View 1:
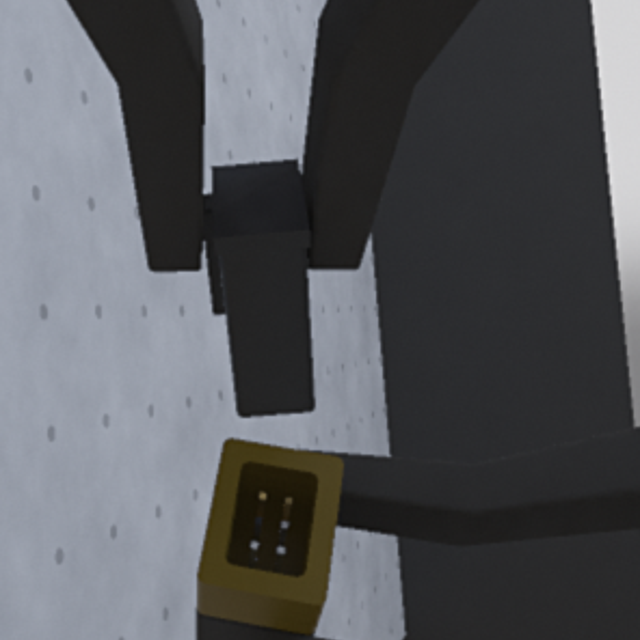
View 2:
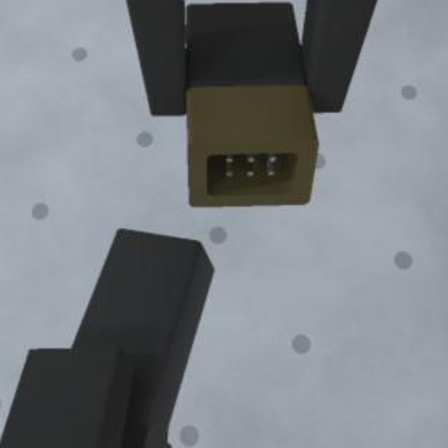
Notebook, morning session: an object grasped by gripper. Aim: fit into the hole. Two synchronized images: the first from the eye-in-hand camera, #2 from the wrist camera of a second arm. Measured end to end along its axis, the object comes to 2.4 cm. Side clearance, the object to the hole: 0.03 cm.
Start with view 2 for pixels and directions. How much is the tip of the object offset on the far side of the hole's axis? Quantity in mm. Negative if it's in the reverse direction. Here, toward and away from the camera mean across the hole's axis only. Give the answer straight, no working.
2.2
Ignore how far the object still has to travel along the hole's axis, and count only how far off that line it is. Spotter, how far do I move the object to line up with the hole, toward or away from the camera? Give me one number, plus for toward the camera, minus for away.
+2.2 mm
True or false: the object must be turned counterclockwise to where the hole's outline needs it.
False
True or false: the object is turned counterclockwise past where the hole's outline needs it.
True
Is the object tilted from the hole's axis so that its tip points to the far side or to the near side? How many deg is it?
near side, 10°
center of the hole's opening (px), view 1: (272, 517)
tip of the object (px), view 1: (273, 380)
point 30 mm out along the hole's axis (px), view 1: (295, 387)
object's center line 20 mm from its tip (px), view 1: (260, 230)
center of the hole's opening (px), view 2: (251, 175)
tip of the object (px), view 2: (167, 248)
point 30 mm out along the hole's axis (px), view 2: (270, 386)
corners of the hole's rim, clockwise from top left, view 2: (206, 154), (298, 152), (293, 194), (206, 196)
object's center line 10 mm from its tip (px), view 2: (142, 321)
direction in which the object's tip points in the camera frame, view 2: [0.27, -0.79, 0.56]
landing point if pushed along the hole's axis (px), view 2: (168, 188)
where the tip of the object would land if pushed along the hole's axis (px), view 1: (267, 421)
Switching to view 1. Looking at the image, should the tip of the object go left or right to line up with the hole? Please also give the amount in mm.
right, 2.3 mm
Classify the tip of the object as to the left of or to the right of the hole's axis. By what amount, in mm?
left, 2.3 mm
